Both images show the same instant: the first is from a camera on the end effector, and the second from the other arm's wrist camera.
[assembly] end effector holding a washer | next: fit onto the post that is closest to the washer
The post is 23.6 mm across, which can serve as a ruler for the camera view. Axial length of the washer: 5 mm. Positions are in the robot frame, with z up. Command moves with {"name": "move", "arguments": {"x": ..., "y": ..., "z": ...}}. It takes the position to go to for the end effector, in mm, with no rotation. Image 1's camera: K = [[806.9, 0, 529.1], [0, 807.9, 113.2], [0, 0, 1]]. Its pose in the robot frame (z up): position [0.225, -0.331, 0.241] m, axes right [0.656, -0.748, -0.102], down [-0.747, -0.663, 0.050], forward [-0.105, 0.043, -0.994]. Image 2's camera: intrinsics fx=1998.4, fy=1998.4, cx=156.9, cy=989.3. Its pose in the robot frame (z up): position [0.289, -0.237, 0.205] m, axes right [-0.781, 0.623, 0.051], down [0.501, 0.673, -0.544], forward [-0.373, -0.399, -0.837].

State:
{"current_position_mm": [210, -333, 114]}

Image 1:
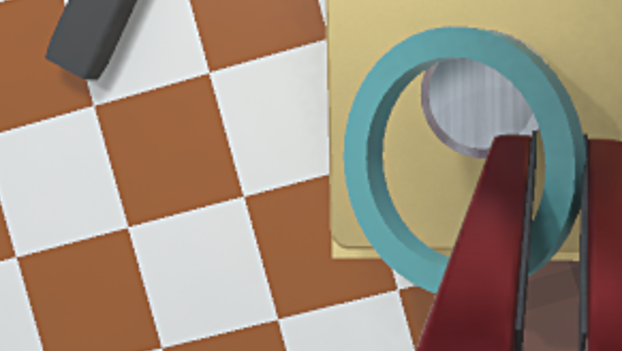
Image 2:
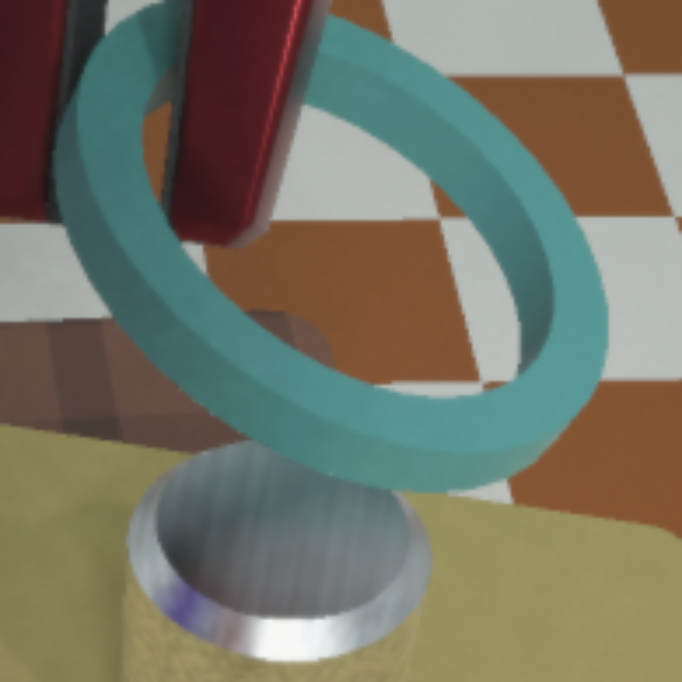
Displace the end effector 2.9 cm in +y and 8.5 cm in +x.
{"name": "move", "arguments": {"x": 295, "y": -304, "z": 114}}
